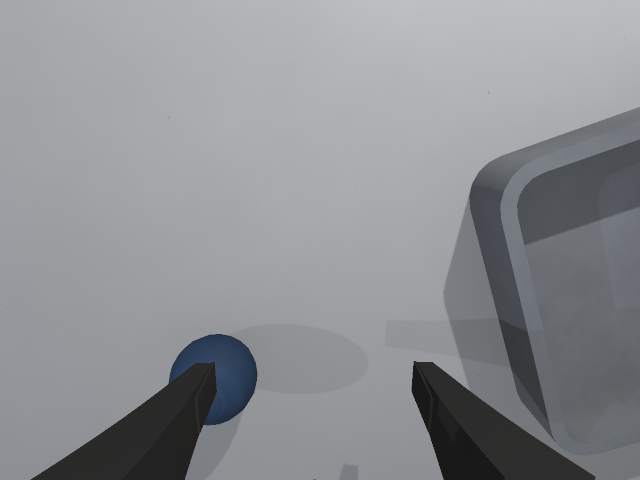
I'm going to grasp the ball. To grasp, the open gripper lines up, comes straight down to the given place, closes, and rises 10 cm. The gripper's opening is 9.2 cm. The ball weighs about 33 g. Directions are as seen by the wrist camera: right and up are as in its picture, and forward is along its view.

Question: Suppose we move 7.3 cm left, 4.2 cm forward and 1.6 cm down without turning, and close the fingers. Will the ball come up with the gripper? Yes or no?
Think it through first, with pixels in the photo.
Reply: Open fingertips: (111, 376) and (268, 375)
Their height above the table: 1.6 cm
Way in: clear.
The fingers overlap it by 3.2 cm from their tips.
Width at the pads: 4.6 cm
Once gripped, the pads press on it head-on.
Weight: about 33 g
Center of mass: (214, 377), 0.4 cm horizontally from the middle of where it's gripped
The pads can hold that.
Answer: Yes
